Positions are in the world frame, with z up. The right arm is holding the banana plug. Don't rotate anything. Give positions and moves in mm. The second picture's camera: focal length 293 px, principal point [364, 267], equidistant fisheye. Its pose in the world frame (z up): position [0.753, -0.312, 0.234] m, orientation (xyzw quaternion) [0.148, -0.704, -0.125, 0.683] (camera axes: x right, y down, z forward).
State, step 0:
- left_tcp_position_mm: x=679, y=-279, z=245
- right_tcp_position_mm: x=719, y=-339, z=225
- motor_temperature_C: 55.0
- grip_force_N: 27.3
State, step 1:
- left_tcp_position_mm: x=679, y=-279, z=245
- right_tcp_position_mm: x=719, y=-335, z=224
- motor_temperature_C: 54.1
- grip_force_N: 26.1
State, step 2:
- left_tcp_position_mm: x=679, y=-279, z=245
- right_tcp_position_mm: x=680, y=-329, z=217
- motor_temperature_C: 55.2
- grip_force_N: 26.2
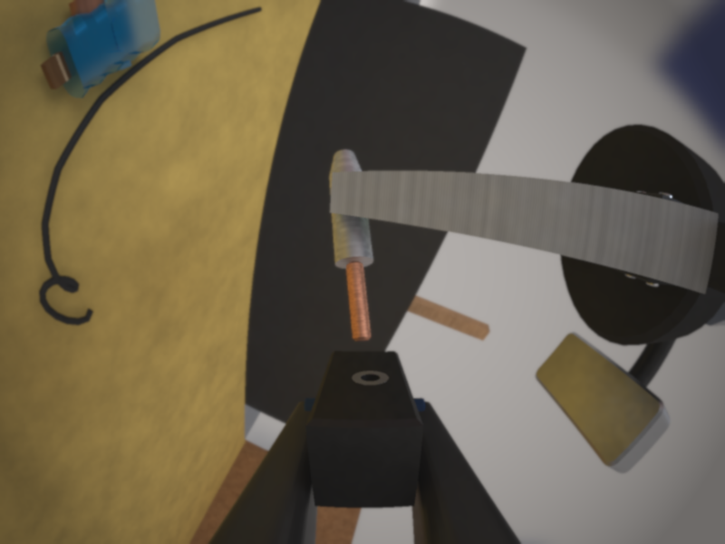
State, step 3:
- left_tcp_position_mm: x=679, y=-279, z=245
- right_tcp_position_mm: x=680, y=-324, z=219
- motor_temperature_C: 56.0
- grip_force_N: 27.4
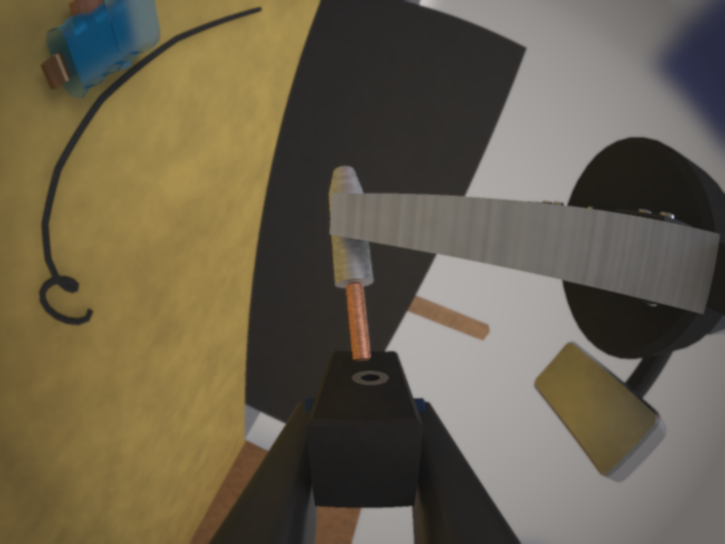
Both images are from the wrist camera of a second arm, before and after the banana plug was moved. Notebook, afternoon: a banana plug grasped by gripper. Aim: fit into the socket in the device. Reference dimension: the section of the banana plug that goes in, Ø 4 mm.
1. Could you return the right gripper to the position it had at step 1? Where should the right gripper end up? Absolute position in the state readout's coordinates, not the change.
x=719, y=-335, z=224
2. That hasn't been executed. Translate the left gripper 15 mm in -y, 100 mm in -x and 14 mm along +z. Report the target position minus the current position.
x=-100, y=-15, z=14
